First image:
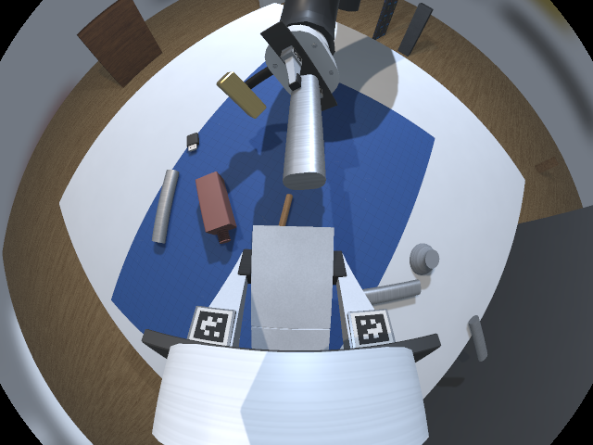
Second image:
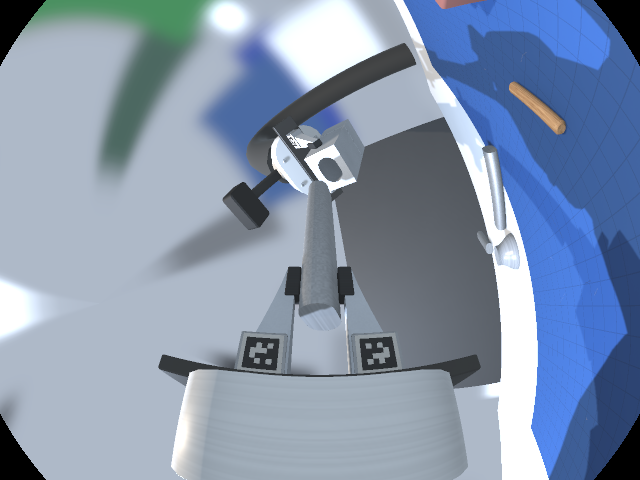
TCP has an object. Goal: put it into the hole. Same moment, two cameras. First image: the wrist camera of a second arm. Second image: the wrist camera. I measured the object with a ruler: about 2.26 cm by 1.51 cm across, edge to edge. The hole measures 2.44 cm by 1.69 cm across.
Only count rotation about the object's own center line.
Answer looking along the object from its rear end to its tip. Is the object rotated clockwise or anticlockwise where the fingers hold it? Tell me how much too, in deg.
anticlockwise, 19°
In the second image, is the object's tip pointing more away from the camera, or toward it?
away
